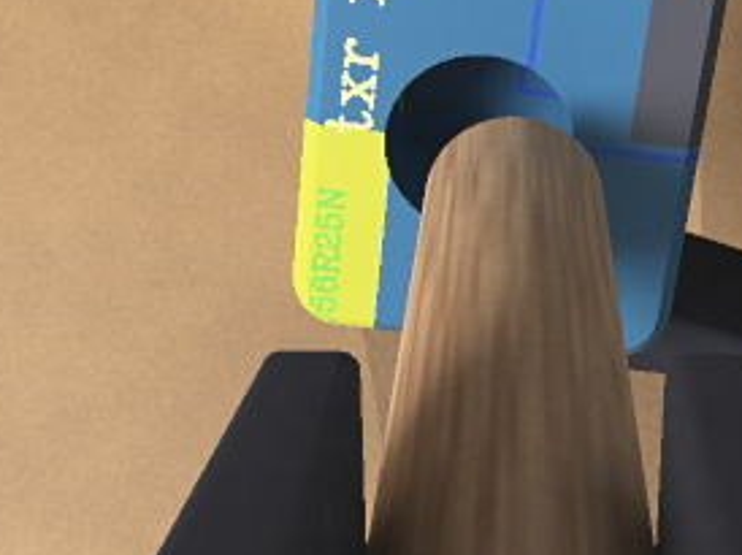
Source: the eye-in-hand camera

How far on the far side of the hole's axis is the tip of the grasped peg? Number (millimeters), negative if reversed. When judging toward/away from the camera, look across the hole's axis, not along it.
2

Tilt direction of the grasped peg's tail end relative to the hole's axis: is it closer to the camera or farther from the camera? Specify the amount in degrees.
0 degrees
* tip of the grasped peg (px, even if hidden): x=514, y=192
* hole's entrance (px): x=479, y=145
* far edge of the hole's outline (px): x=476, y=232
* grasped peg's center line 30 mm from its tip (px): x=512, y=416
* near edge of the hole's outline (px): x=482, y=55
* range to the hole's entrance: 10.3 cm
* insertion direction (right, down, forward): [0.00, -0.33, 0.94]

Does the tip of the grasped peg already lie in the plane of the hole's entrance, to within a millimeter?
no
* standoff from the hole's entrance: 4 mm
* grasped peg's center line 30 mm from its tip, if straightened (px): x=512, y=416
